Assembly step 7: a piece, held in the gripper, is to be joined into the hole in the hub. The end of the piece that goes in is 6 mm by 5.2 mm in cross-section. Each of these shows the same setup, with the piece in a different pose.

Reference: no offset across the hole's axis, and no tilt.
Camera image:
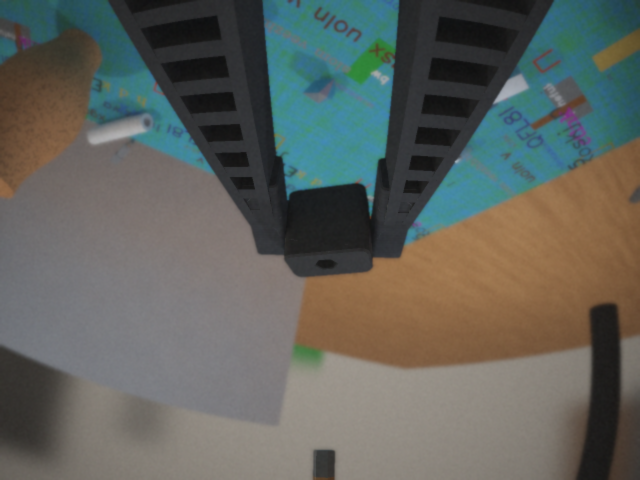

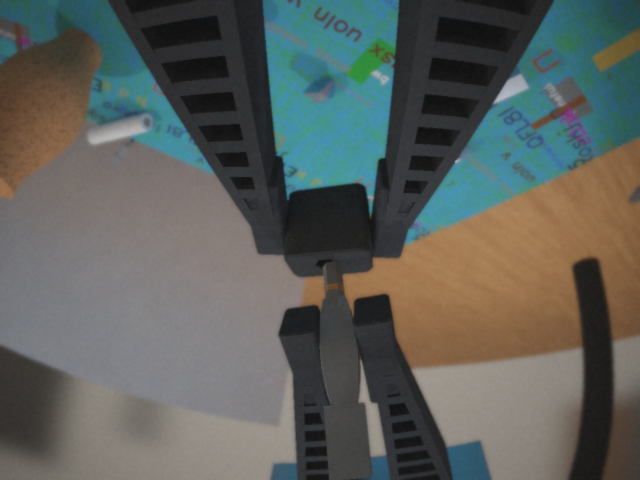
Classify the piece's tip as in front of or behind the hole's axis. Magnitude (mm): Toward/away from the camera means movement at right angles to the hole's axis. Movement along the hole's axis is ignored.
0 mm
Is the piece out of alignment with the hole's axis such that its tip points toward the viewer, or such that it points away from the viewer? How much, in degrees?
Away, 1°
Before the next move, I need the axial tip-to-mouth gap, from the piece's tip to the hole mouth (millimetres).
0 mm

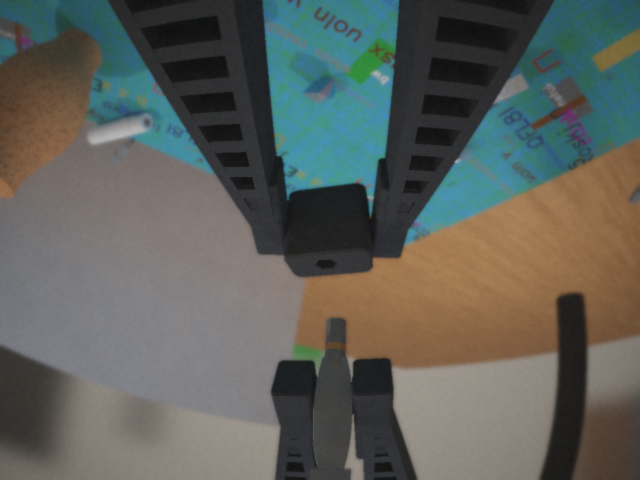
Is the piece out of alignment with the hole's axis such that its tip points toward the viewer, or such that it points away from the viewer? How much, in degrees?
Away, 1°
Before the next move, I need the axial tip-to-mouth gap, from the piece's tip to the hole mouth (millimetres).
18 mm

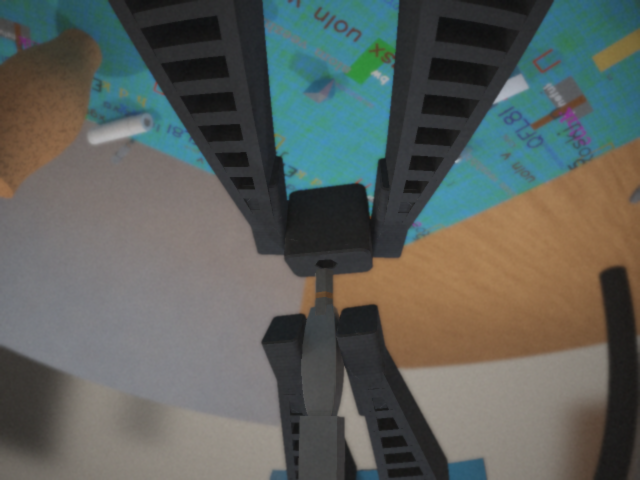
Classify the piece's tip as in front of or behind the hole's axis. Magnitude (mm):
In front, 2 mm
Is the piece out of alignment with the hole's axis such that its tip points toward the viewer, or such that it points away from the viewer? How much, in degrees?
0°
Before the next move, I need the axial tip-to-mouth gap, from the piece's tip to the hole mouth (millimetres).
3 mm

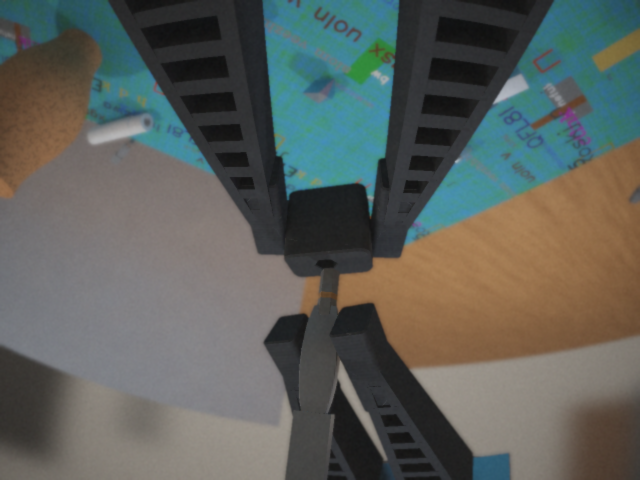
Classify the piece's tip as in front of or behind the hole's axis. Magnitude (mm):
0 mm
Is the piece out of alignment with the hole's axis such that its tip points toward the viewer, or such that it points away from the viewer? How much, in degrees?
Toward, 4°
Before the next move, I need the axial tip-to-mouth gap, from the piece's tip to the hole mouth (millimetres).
3 mm

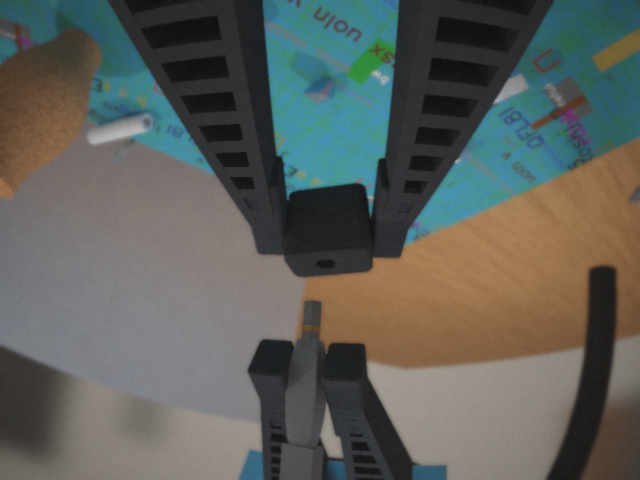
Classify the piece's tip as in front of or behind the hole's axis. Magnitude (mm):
Behind, 1 mm
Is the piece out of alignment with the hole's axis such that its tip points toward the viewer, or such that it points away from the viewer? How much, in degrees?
Toward, 7°
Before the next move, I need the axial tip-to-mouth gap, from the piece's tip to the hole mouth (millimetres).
12 mm

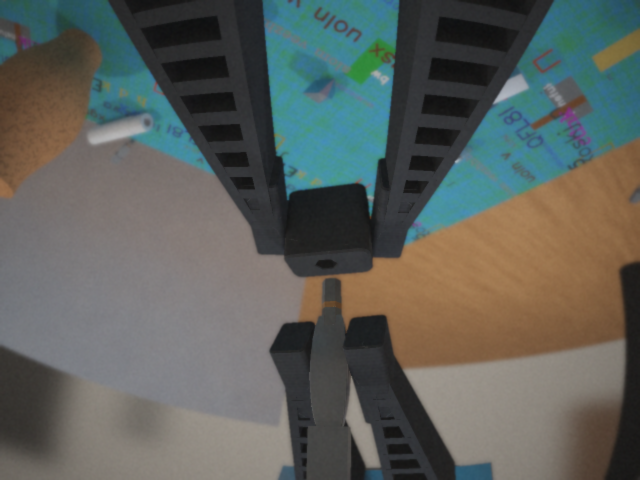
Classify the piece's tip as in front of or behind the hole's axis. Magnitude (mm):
In front, 1 mm
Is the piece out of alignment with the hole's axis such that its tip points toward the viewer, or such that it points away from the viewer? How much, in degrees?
0°
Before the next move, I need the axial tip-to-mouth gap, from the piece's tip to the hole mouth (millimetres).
6 mm

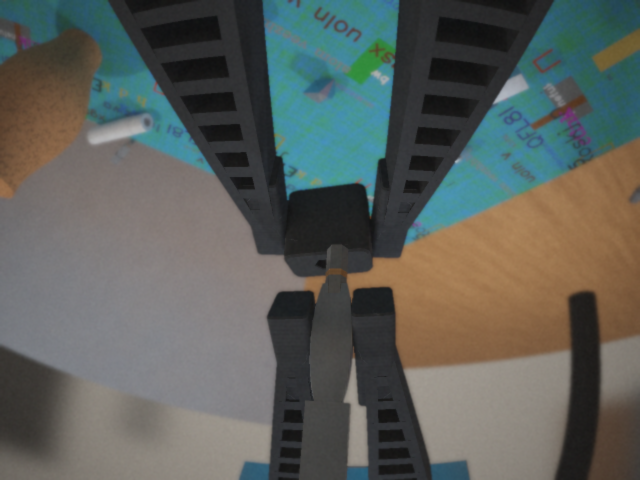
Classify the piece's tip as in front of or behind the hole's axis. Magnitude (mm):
In front, 11 mm
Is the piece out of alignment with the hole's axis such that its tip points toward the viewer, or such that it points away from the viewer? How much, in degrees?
Toward, 1°
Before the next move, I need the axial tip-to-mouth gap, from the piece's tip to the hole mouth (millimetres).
0 mm
